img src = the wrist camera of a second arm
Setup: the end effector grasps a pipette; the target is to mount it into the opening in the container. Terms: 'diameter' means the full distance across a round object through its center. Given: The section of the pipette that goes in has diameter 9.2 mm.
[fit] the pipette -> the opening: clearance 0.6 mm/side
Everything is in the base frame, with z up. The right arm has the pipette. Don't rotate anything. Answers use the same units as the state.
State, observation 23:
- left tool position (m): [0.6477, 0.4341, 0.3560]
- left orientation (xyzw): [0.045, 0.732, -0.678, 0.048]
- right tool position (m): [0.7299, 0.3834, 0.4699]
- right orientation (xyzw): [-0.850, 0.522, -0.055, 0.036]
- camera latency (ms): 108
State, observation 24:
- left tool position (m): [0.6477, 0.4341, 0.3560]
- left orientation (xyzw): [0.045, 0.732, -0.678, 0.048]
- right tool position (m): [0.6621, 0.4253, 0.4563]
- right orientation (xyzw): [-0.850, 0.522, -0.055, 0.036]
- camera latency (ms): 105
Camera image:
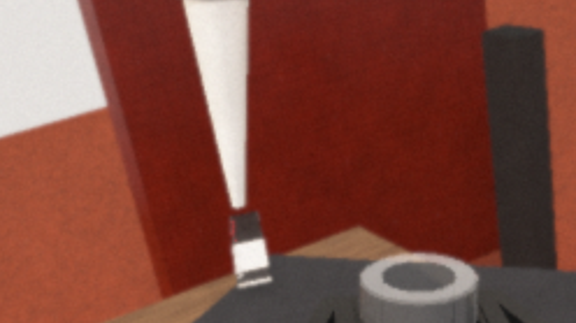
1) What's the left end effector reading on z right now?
0.3560
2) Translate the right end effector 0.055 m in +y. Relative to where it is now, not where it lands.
[0.0000, 0.0550, 0.0000]
